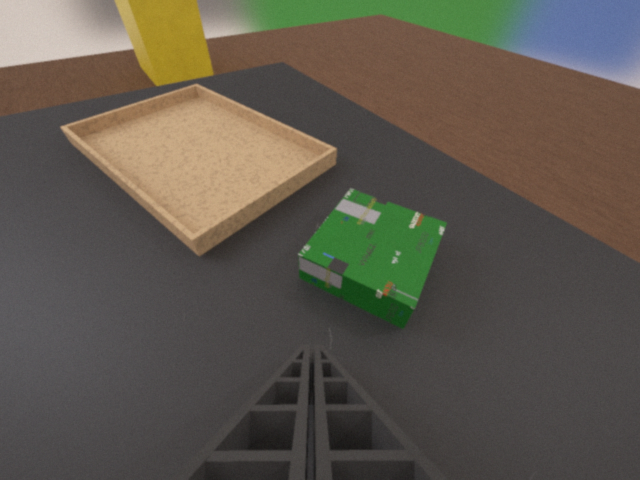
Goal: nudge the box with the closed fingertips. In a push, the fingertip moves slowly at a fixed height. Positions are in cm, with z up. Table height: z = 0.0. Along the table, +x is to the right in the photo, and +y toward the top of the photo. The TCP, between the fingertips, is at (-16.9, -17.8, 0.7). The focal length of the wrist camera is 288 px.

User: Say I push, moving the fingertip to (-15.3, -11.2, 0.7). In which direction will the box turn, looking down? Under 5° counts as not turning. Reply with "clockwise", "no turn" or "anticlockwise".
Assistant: clockwise

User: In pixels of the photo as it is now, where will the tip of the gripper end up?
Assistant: (338, 255)

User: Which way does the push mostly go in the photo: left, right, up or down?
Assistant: up
